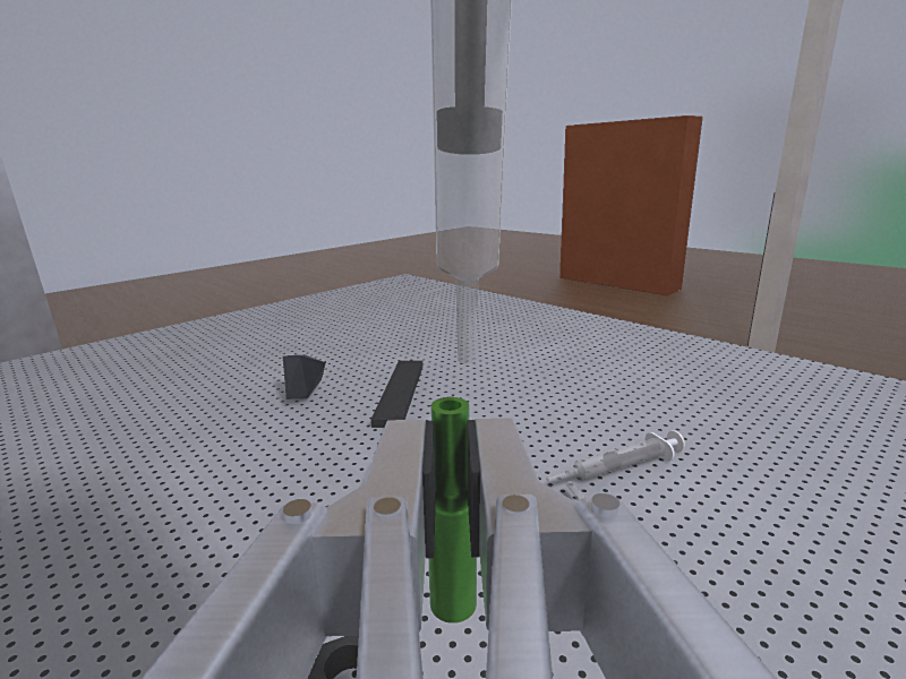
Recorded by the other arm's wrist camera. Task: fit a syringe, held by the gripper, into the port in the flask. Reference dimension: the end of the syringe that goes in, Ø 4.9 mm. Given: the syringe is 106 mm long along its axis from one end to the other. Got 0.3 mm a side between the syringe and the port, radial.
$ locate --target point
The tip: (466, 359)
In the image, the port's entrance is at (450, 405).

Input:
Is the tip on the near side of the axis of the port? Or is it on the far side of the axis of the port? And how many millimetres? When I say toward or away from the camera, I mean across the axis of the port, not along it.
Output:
Far side, 0.7 mm
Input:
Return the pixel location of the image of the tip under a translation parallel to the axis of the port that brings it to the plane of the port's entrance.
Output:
(466, 403)
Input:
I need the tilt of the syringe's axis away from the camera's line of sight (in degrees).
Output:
55°
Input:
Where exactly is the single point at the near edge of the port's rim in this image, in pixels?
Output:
(449, 410)
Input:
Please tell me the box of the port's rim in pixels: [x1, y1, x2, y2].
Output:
[438, 400, 461, 410]
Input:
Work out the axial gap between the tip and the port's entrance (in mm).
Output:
11.5 mm
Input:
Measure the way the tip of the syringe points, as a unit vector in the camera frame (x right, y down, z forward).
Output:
[0.00, 0.84, 0.55]
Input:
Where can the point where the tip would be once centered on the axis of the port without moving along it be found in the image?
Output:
(449, 360)
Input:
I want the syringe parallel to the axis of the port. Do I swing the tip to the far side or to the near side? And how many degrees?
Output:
Near side, 14°
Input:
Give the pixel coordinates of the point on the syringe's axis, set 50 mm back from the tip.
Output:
(469, 130)
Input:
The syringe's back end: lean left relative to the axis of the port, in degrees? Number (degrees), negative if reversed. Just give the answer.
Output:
-1
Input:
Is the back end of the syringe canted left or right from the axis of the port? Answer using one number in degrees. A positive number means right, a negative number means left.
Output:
1
